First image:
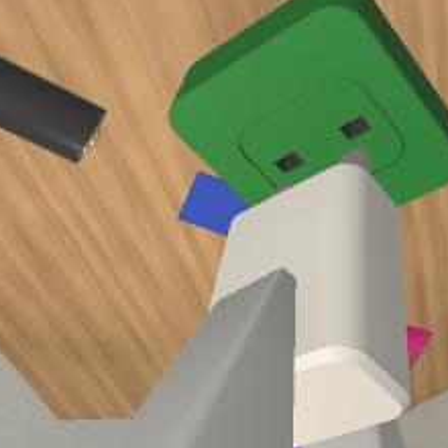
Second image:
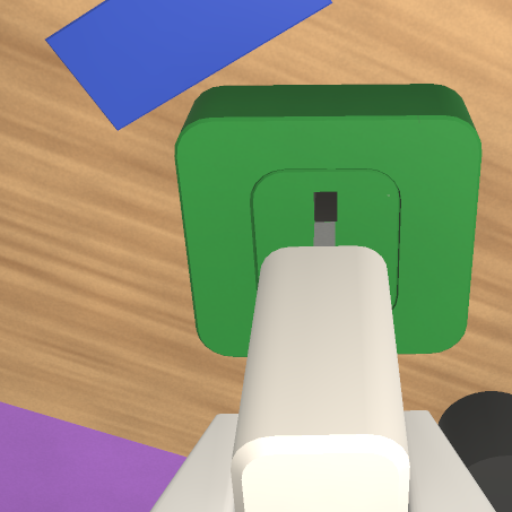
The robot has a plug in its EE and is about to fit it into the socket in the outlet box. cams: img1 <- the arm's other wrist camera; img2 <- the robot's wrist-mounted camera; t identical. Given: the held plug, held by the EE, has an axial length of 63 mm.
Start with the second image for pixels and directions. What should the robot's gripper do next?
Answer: It's lined up and straight, so push it straight in.
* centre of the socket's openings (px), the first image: (321, 146)
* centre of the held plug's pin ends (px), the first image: (318, 173)
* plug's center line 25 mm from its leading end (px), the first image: (311, 246)
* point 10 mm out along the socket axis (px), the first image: (319, 169)
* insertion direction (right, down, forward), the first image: [0.06, -0.61, 0.79]
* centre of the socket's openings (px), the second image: (326, 251)
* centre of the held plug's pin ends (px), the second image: (326, 280)
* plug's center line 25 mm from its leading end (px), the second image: (325, 359)
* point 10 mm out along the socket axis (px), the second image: (326, 276)
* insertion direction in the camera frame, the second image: [-0.03, -0.48, 0.88]
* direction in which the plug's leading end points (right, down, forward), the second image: [-0.03, -0.48, 0.88]
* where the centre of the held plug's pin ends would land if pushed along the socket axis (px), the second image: (326, 251)
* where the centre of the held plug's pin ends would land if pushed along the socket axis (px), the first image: (321, 146)

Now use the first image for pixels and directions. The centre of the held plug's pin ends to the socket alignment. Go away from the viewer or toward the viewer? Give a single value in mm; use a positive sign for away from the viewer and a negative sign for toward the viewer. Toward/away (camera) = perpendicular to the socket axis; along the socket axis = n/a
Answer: 0.0
